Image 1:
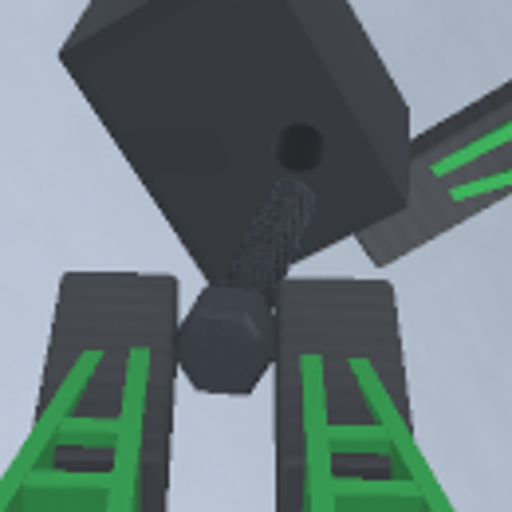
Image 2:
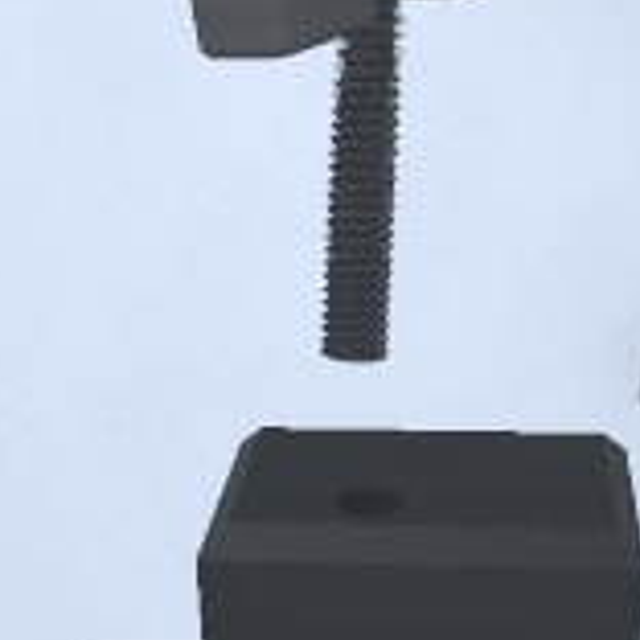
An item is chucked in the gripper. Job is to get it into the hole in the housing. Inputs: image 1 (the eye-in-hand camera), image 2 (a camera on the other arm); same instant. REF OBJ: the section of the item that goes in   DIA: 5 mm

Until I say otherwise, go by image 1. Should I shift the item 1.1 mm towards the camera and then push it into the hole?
No. Tilt the item's back end 7° right, pivoting on its tip. Then make that move, and push it straight in.
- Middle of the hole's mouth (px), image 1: [299, 148]
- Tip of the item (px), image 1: [291, 201]
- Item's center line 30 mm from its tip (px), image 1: [224, 345]
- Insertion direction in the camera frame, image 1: [0.10, -0.50, 0.86]
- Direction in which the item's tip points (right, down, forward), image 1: [0.21, -0.49, 0.84]
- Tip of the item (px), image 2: [354, 355]
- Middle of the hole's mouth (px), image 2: [368, 502]
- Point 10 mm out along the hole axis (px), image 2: [366, 372]
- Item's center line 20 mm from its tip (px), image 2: [369, 54]
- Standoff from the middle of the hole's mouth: 11.0 mm
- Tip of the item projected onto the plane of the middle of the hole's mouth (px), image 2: [356, 498]
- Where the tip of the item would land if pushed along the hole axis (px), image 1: [299, 158]
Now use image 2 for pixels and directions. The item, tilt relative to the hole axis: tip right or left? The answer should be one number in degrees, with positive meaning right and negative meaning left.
-4
